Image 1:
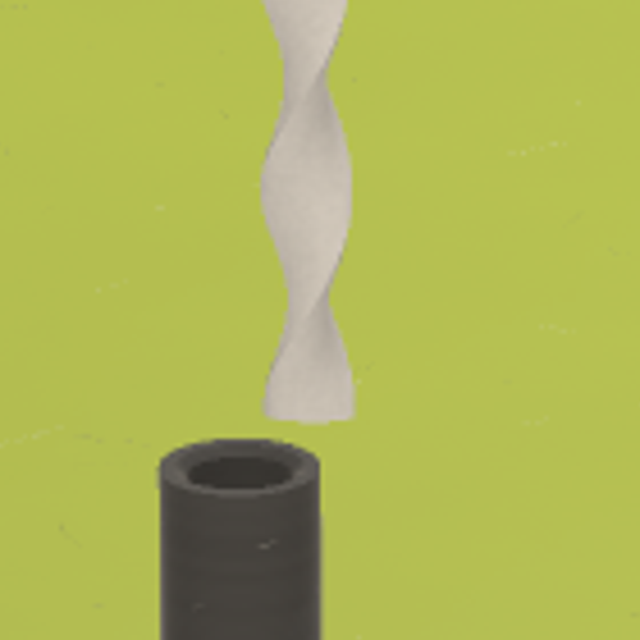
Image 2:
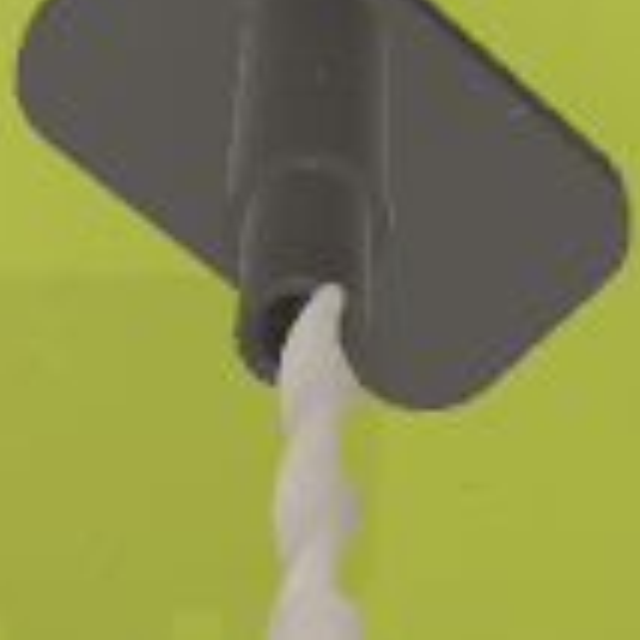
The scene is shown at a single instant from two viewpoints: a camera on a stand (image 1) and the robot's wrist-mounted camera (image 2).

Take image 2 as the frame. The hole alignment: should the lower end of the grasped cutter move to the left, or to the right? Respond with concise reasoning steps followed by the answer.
Leading end at (320, 314), hole at (302, 336)
Gap along the axis ≈ 4.5 mm
Pushed straight in, it lands at (321, 289)
Its miss has a component of 17.5 px to the right
Scale that way ≈ 10.53 px/mm
Offset = 17.5 / 10.53 = 1.7 mm
Answer: left
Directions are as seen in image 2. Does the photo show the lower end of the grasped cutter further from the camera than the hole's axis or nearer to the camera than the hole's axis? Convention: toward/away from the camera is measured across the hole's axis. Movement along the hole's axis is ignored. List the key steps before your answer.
Image 2: leading end at (320, 314), hole at (302, 336)
Image 1: leading end at (309, 414), hole at (239, 466)
Let g be the gap along the axis, d the offset away from image 2's camera, and s the offset to the right in image 2
s ≈ 1.7 mm
In image 2 it looks -2.1 mm out along the axis: 0.54 g + 0.84 d - 0.01 s = -2.1
In image 1 it looks 4.1 mm out along the axis: 0.93 g - 0.08 d - 0.35 s = 4.1
Solving: g = 4.6 mm, d = -5.4 mm
Answer: nearer
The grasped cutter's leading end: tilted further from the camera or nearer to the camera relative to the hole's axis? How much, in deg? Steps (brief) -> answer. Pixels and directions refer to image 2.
Leading end at (320, 314)
30 mm back along its center line: (317, 509)
If it were straight, that would be at (313, 506)
The difference has a component of 2.3 px further from the camera
At about 9.73 px/mm, that's 2.3 / 9.73 = 0.2 mm
Its rear end leans asin(0.2 / 30) = 0° that way
Answer: 0°
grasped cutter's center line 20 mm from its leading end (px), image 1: (306, 177)
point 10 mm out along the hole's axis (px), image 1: (238, 348)
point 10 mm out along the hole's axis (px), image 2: (299, 395)
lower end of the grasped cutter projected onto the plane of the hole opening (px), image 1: (309, 467)
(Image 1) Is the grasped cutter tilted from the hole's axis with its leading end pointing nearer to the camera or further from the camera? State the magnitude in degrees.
further, 1°
